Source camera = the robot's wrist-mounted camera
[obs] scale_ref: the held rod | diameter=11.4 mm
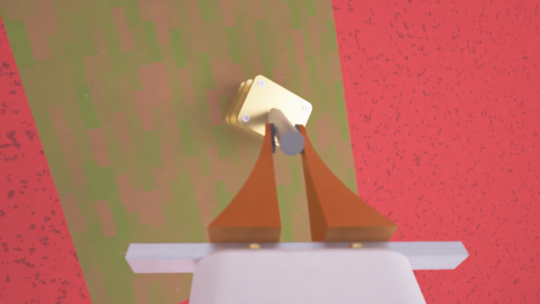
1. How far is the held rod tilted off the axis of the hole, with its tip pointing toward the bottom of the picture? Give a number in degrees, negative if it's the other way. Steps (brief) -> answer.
Tip at (276, 116)
50 mm back along its center line: (283, 129)
If it were straight, that would be at (311, 114)
The difference has a component of 13.6 px toward the bottom of the picture
At about 1.79 px/mm, that's 13.6 / 1.79 = 7.6 mm
Its tail end leans asin(7.6 / 50) = 9° that way, so its tip points toward the top of the picture
Final answer: -9
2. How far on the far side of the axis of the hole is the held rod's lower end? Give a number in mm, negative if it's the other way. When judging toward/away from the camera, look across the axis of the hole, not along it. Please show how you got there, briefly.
Tip at (276, 116), hole at (275, 116)
Gap along the axis ≈ 3.4 mm
Pushed straight in, it lands at (274, 116)
Its miss has a component of 1.2 px to the near side
Scale that way ≈ 1.24 px/mm
Offset = 1.2 / 1.24 = 1.0 mm
Final answer: -1.0
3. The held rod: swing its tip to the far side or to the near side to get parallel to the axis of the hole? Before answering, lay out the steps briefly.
Tip at (276, 116)
50 mm back along its center line: (283, 129)
If it were straight, that would be at (311, 114)
The difference has a component of 25.6 px to the near side
At about 1.59 px/mm, that's 25.6 / 1.59 = 16.1 mm
Its tail end leans asin(16.1 / 50) = 19° that way, so its tip points to the far side
Final answer: near side
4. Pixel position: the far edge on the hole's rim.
(282, 116)
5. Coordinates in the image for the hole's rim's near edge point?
(268, 116)
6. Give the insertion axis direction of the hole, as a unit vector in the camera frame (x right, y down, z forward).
[-0.37, -0.08, 0.93]
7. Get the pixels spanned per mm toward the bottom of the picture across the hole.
1.4
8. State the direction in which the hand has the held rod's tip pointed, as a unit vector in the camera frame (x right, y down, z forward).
[-0.05, -0.26, 0.96]
